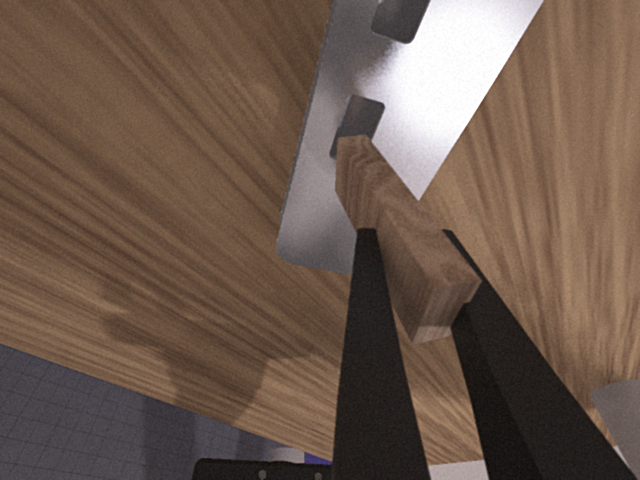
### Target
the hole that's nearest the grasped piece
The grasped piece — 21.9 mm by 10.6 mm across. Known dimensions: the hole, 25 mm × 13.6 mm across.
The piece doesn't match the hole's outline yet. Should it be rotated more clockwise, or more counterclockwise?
It should be rotated more clockwise.
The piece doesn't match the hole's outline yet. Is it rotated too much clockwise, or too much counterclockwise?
It's rotated too much counterclockwise.
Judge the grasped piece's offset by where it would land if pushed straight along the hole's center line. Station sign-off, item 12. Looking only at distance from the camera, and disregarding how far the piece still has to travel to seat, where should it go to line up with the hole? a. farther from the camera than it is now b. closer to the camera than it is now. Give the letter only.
b
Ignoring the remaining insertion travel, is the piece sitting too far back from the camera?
Yes.
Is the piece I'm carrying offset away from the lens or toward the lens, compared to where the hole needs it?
It's offset away from the lens.
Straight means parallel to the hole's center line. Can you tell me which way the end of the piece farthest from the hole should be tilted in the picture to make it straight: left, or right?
Left
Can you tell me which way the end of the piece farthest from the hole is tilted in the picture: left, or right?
Right
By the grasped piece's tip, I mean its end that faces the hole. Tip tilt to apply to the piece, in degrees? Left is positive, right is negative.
-15°
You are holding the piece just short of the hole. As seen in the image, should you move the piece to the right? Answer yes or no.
Yes
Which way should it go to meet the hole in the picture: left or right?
Right
